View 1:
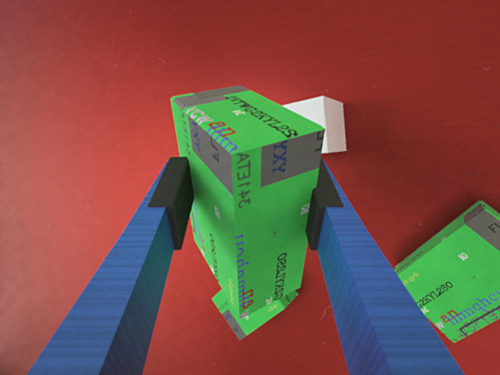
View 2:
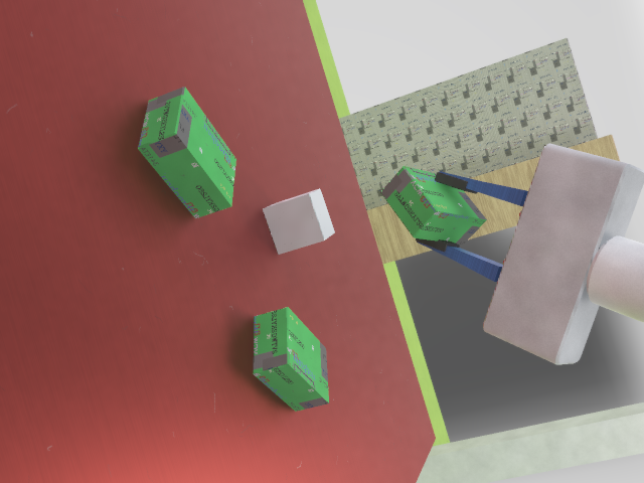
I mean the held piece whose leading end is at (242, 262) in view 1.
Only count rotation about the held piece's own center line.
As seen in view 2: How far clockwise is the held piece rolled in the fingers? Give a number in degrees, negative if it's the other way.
29
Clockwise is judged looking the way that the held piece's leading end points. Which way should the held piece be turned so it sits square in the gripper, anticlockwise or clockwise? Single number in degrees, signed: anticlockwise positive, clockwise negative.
-29
